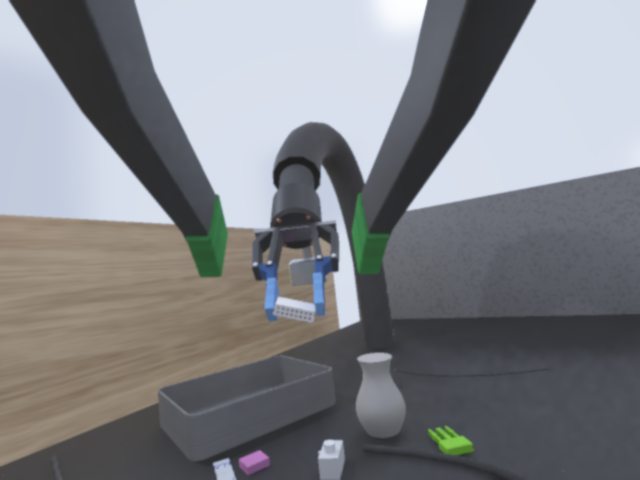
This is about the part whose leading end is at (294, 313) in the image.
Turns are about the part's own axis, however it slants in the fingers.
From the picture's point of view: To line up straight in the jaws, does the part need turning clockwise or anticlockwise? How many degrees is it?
18 degrees anticlockwise
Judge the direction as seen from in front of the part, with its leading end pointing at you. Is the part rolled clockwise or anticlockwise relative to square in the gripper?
Clockwise
